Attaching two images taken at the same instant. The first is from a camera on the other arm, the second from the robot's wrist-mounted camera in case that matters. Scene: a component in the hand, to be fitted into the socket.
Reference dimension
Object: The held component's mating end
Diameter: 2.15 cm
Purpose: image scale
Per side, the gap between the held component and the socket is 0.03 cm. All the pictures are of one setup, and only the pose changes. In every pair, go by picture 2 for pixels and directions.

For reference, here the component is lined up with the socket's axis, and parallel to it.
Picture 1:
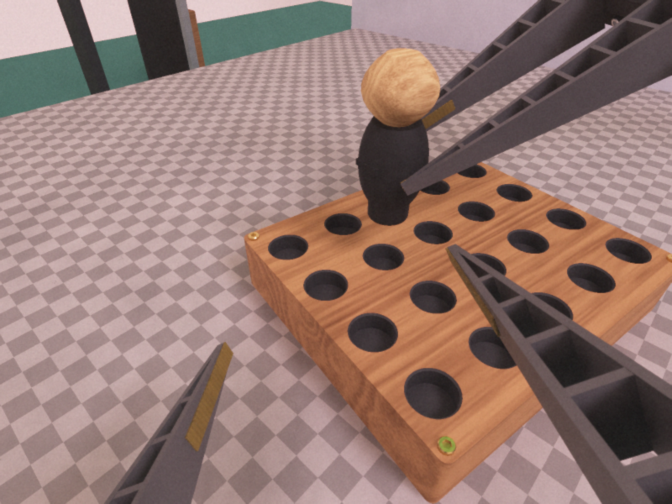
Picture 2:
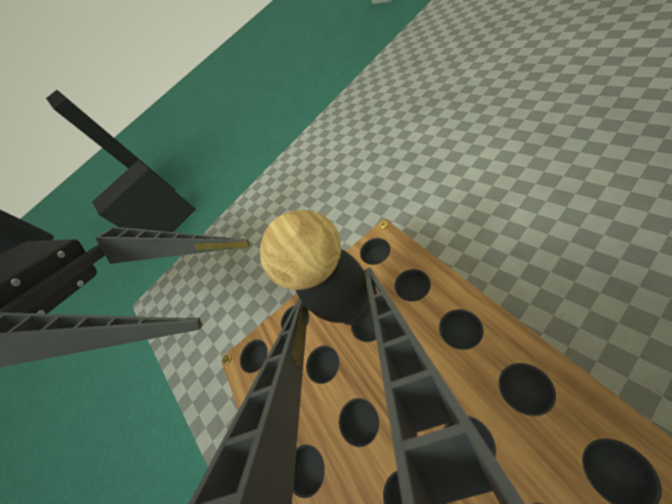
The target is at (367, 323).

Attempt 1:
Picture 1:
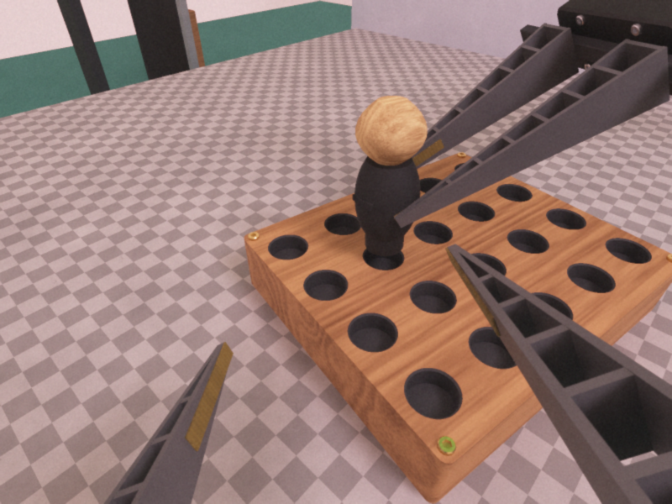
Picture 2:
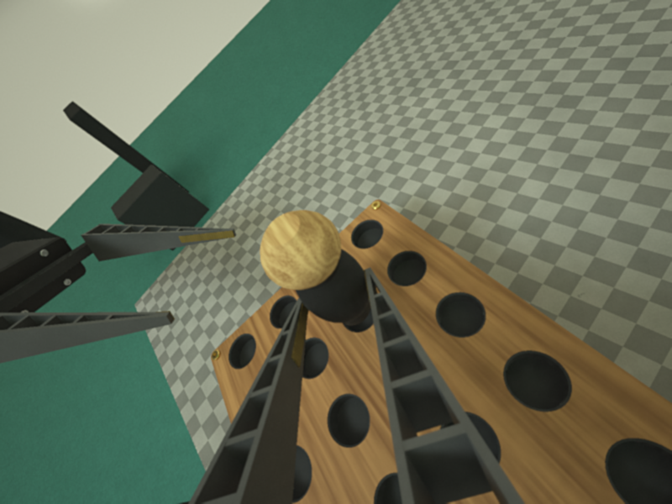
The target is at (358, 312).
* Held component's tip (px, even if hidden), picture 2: (353, 307)
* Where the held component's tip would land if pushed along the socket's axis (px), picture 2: (358, 312)
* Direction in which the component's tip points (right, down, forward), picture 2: [0.37, 0.51, 0.77]

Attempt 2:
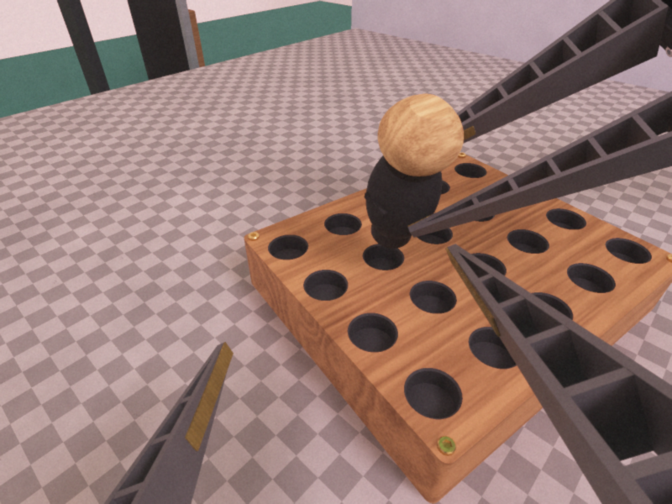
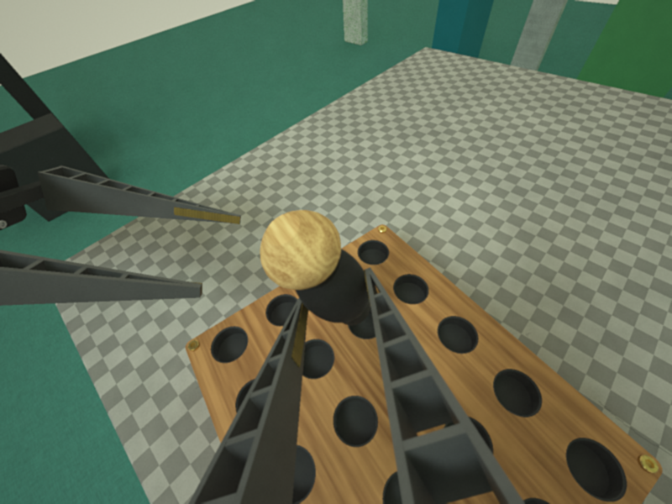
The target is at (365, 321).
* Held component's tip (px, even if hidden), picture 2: (353, 307)
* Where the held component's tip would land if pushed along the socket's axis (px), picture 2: (354, 323)
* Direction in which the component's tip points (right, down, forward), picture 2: [0.37, 0.51, 0.77]

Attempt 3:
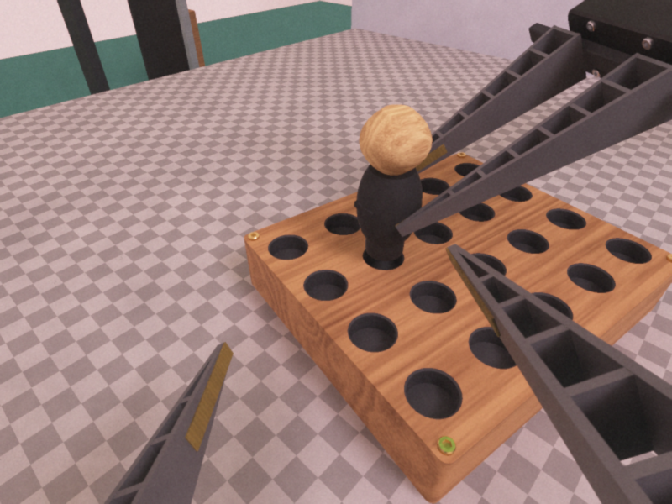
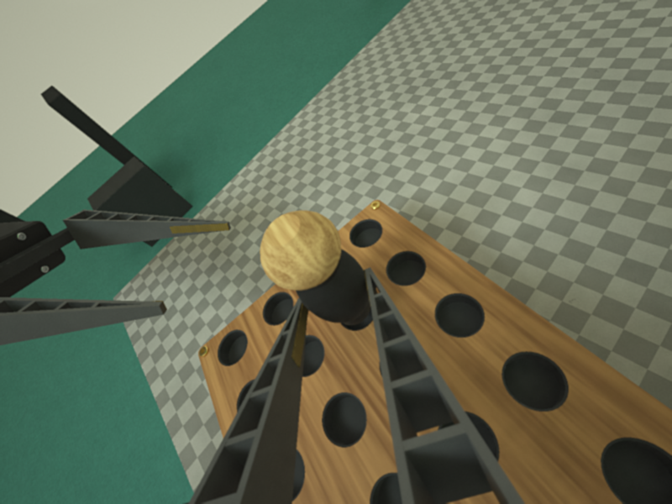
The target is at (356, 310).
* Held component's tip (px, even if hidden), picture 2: (353, 307)
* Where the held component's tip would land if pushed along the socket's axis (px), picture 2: (356, 310)
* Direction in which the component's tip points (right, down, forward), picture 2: [0.37, 0.51, 0.78]

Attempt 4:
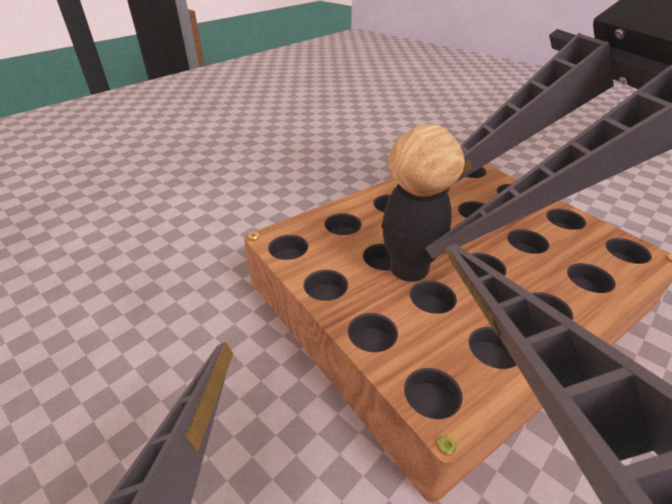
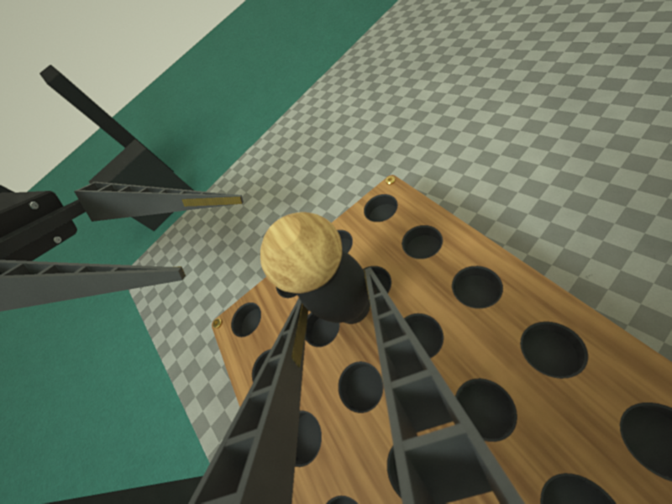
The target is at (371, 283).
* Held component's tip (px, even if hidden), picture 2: (353, 306)
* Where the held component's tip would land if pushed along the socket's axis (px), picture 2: (353, 306)
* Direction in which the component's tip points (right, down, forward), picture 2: [0.37, 0.49, 0.79]
